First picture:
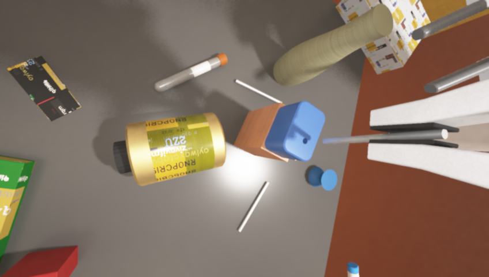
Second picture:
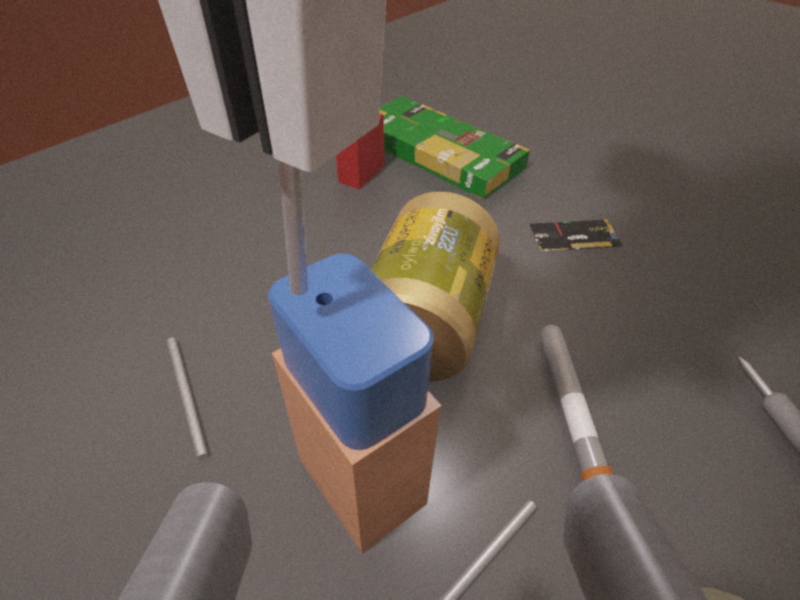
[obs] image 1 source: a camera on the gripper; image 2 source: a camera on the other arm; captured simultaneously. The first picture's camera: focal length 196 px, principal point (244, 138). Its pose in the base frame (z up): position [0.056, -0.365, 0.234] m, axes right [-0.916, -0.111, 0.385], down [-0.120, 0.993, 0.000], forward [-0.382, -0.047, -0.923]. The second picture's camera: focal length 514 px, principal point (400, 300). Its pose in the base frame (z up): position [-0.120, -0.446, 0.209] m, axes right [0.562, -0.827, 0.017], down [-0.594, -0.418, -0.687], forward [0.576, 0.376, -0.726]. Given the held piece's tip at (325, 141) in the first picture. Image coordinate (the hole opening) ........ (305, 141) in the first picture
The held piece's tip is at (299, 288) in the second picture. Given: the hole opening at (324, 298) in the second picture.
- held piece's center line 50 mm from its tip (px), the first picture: (394, 137)
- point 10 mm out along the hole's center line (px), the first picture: (313, 141)
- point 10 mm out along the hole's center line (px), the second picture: (320, 272)
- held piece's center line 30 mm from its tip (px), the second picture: (291, 186)
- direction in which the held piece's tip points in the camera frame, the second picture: [-0.09, 0.69, 0.72]
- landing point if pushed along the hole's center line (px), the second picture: (304, 320)
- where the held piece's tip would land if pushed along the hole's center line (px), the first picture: (314, 141)

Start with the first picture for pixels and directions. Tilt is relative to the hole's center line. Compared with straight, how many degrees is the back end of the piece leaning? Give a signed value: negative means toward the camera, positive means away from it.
-2.2°

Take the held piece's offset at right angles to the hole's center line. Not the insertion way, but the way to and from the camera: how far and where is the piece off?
9 mm too far from the camera

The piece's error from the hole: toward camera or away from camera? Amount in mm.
Away from camera, 9 mm.

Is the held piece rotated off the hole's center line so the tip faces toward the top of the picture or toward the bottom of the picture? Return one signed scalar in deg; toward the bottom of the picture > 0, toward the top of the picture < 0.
+3.4
